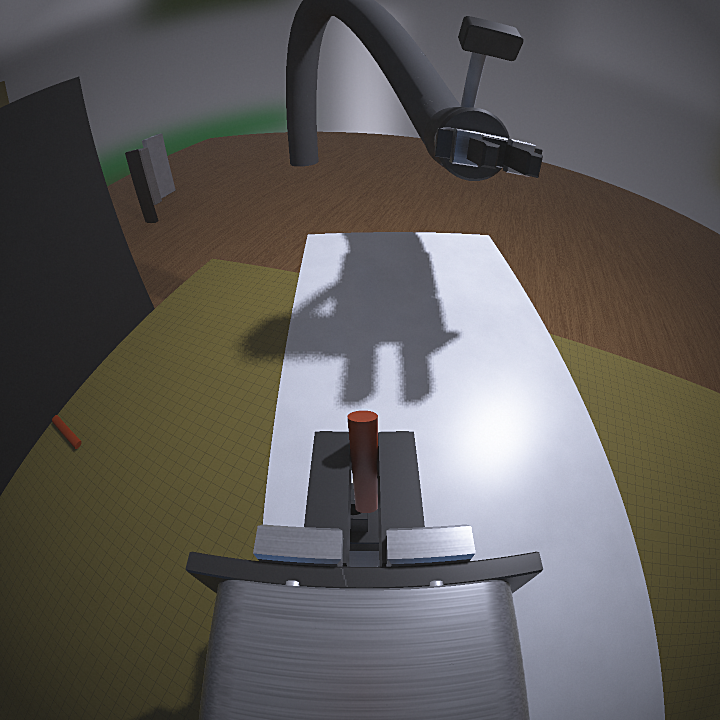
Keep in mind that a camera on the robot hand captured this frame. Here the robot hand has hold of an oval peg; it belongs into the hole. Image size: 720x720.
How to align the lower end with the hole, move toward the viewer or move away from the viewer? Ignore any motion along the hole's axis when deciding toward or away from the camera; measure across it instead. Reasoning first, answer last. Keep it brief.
Lower end at (366, 508), hole at (353, 509)
Gap along the axis ≈ 26.5 mm
Pushed straight in, it lands at (366, 525)
Its miss has a component of 17.1 px toward the viewer
Scale that way ≈ 1.94 px/mm
Offset = 17.1 / 1.94 = 8.8 mm
Answer: Away
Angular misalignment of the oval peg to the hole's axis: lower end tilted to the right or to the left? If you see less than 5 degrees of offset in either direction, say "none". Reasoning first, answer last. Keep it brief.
Lower end at (366, 508)
50 mm back along its center line: (363, 427)
If it were straight, that would be at (366, 450)
The difference has a component of 1.4 px to the left
At about 3.45 px/mm, that's 1.4 / 3.45 = 0.4 mm
Its back end leans asin(0.4 / 50) = 0° that way
Answer: none
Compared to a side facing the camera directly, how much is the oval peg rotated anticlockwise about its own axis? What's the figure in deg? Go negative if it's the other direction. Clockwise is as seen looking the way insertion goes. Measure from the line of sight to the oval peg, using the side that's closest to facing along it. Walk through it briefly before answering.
Across its lower end, its midline runs from (355, 508) to (377, 508)
Square to the camera, that would run from (355, 508) to (377, 507)
So it's rolled about 2° clockwise
Answer: -2
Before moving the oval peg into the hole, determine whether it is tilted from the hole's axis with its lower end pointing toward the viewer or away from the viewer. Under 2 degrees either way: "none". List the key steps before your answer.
Lower end at (366, 508)
50 mm back along its center line: (363, 427)
If it were straight, that would be at (366, 450)
The difference has a component of 25.0 px away from the viewer
At about 2.96 px/mm, that's 25.0 / 2.96 = 8.4 mm
Its back end leans asin(8.4 / 50) = 10° that way, so its lower end points toward the viewer
Answer: Toward
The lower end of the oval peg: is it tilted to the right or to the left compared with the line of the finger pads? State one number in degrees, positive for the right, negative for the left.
+1
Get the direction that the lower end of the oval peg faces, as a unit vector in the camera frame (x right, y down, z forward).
[0.02, 0.79, 0.62]
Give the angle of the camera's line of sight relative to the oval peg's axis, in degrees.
29 degrees
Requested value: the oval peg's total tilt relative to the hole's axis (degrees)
10 degrees
